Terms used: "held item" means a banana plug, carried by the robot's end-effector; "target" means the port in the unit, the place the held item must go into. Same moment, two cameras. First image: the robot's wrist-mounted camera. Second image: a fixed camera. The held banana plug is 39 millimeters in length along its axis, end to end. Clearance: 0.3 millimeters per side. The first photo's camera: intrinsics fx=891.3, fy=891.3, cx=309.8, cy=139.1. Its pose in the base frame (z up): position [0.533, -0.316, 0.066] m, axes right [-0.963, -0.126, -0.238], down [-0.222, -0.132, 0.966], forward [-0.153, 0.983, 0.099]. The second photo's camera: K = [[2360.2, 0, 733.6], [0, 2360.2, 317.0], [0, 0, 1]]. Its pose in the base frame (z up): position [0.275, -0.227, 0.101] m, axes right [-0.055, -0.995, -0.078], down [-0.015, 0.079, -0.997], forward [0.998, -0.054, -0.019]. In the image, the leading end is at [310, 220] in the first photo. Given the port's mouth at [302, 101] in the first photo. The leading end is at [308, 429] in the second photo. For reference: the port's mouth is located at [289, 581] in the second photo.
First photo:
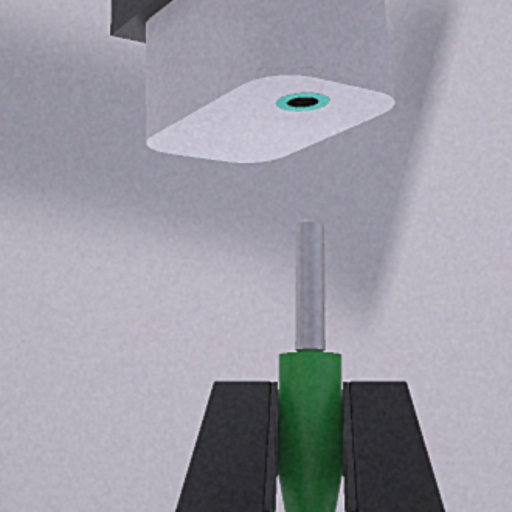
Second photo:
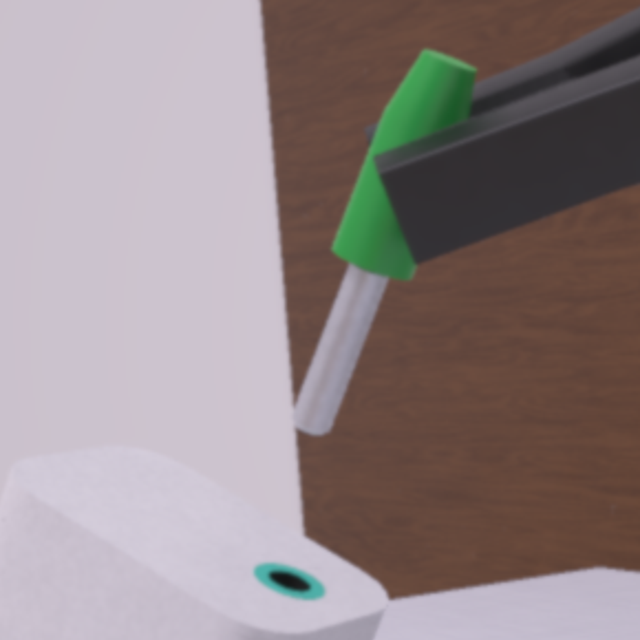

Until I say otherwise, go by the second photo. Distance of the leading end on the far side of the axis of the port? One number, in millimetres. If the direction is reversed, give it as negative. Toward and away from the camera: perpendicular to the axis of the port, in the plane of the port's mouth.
0
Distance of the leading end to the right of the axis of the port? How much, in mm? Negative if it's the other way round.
-3
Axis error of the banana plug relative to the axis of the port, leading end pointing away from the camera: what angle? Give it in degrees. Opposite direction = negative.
-4
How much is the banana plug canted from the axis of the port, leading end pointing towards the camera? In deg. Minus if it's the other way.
4
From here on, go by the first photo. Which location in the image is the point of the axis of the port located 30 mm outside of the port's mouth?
[316, 319]
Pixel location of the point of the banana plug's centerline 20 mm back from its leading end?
[310, 370]
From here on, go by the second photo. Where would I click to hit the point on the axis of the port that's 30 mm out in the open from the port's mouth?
[388, 314]
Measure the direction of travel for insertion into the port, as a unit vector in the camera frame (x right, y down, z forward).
[-0.37, 0.90, 0.22]
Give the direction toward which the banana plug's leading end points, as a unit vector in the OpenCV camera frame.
[-0.38, 0.91, 0.15]
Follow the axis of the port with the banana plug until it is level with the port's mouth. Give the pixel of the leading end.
[256, 572]
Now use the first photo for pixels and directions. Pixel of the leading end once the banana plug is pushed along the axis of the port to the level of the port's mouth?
[303, 110]
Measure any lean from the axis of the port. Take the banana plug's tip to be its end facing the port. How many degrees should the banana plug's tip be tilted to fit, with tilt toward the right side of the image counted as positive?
-4°
